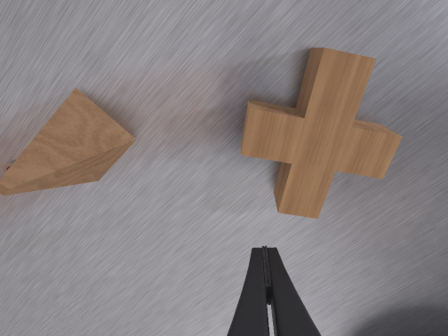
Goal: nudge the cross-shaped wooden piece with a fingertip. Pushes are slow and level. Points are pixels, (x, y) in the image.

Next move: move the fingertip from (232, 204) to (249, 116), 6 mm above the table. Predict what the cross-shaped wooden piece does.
It slides, and turns clockwise by about 25° (seen from above).
